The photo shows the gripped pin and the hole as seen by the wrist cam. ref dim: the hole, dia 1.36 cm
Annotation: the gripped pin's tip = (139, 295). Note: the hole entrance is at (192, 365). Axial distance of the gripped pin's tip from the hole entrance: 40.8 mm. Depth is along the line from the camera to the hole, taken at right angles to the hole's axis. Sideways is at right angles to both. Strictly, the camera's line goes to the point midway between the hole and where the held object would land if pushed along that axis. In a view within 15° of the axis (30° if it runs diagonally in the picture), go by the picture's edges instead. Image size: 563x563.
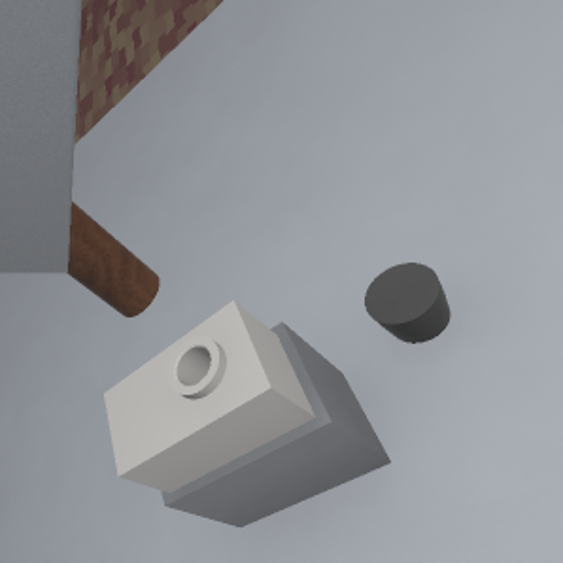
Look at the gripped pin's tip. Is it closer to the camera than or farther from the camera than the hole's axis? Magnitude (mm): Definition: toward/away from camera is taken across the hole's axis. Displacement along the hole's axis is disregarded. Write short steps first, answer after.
Tip at (139, 295), hole at (192, 365)
Gap along the axis ≈ 40.8 mm
Pushed straight in, it lands at (228, 354)
Its miss has a component of 24.1 px closer to the camera
Scale that way ≈ 2.36 px/mm
Offset = 24.1 / 2.36 = 10.2 mm
Final answer: Closer, 10.2 mm

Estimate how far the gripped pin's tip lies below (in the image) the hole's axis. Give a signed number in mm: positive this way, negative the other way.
-8.8

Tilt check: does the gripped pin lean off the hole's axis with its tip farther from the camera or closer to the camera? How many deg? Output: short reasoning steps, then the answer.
If it were straight, the gripped pin would be seen about 53° from end-on
It's seen about 59° from end-on
Its back end leans 59 - 53 = 6° farther from the camera, so its tip points closer to the camera
Final answer: Closer, 6°
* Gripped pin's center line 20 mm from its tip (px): (82, 248)
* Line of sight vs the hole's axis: 44°
